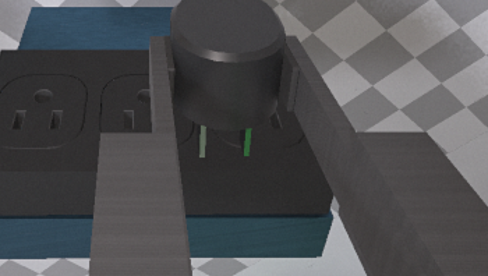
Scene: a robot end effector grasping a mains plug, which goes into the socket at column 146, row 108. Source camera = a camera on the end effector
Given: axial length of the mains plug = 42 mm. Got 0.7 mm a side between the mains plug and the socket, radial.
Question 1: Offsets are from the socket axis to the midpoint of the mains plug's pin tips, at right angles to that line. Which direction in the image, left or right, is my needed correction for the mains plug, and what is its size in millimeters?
Left, 24.2 mm
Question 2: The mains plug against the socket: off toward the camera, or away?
toward the camera
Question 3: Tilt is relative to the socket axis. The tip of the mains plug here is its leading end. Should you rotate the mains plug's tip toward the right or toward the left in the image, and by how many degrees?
Toward the left, 2°
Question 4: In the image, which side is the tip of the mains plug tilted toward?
Right
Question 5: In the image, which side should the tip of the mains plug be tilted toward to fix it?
Left
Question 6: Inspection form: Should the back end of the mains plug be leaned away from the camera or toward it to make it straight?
The back end should be leaned 2° toward the camera.
